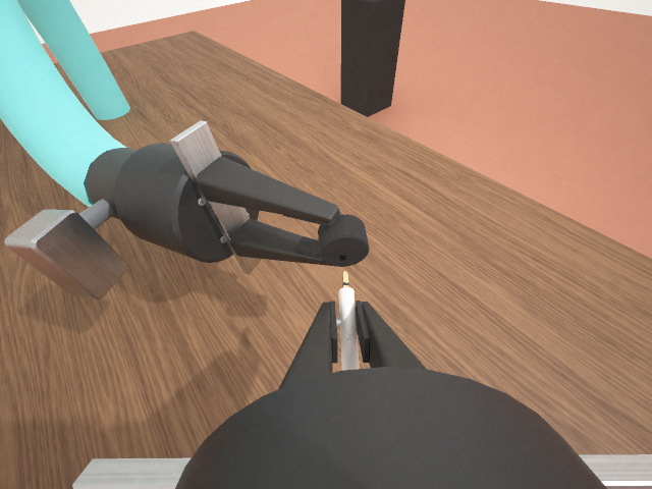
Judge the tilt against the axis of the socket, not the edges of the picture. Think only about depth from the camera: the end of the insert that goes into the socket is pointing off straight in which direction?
Toward the camera
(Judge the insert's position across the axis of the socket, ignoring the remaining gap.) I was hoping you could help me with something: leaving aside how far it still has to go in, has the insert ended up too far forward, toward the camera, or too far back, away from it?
forward
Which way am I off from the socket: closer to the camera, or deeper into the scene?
Closer to the camera.
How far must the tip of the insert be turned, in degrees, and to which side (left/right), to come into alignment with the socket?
4 degrees, left
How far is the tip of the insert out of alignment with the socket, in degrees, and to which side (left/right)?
4 degrees, right
